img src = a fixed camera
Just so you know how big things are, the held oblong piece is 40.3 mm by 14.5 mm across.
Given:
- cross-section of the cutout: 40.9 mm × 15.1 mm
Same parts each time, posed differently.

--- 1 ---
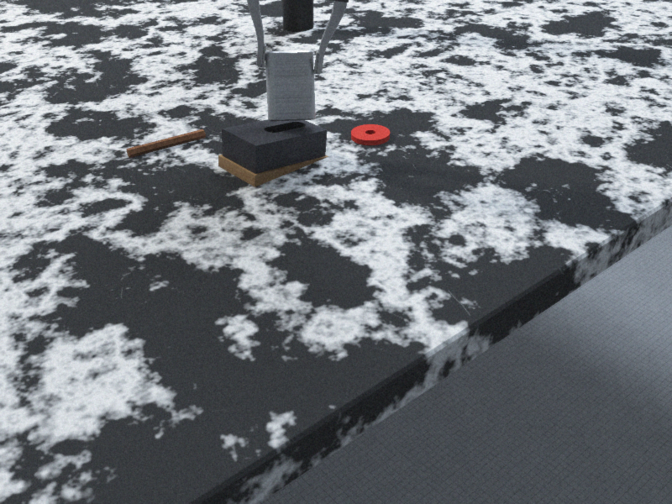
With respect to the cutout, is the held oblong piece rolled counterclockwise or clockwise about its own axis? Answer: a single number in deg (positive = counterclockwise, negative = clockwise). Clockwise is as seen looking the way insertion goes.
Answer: -33

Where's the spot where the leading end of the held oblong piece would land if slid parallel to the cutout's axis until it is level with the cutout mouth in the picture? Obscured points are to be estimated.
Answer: [291, 128]

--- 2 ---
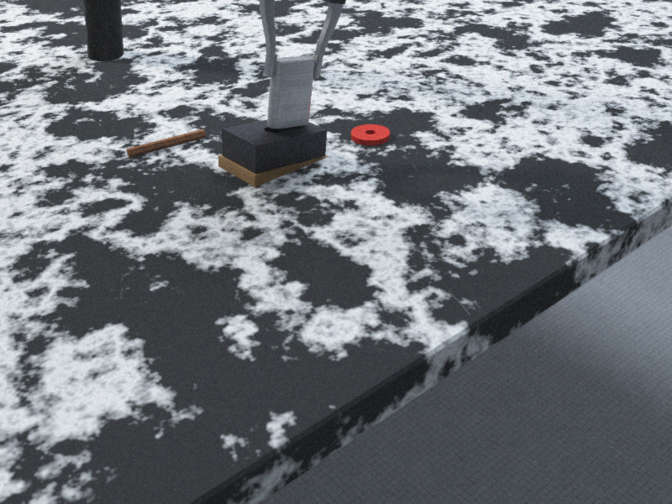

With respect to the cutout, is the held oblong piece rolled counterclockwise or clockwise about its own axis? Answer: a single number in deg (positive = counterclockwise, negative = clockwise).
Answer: -2

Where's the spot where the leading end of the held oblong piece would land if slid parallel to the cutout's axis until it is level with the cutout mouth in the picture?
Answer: [287, 128]
